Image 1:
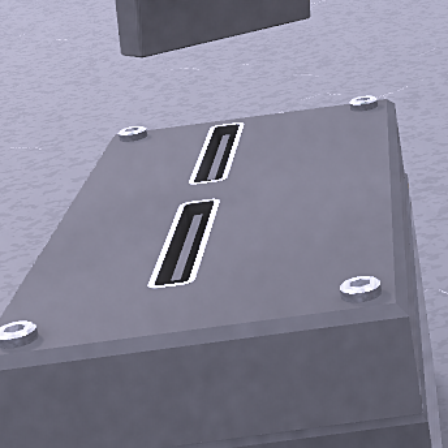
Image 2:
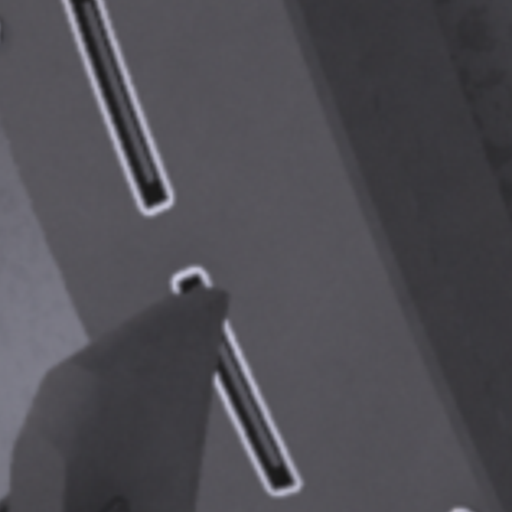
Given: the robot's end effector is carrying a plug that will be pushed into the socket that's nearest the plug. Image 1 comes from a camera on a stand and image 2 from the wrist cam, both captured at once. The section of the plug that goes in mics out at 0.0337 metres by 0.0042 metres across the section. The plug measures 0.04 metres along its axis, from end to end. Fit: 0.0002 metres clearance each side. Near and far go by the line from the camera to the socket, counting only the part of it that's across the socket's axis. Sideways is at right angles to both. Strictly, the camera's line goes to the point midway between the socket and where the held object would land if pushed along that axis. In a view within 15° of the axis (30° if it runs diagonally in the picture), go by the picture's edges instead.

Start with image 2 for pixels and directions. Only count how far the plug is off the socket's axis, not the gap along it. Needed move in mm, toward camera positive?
-10 mm

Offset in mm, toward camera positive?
10 mm

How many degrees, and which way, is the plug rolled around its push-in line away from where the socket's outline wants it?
37° clockwise.

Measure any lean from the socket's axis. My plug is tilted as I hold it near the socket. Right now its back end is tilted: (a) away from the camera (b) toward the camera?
b

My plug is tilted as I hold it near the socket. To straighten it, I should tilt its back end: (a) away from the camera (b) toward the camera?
a
